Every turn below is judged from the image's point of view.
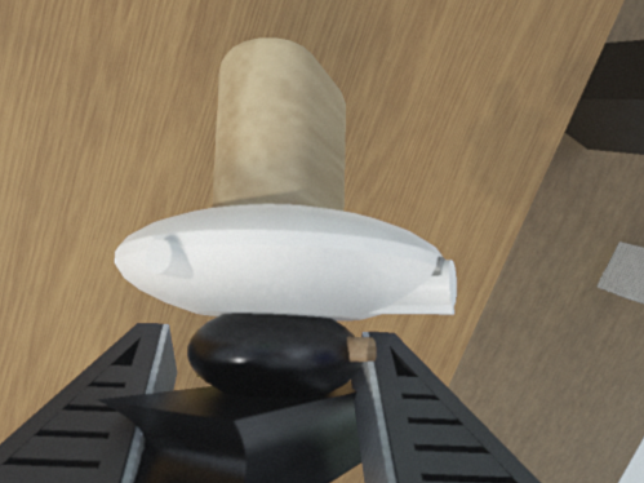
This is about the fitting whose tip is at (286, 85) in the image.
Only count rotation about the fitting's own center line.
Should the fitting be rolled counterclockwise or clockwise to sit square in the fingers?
clockwise
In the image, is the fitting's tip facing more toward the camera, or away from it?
away
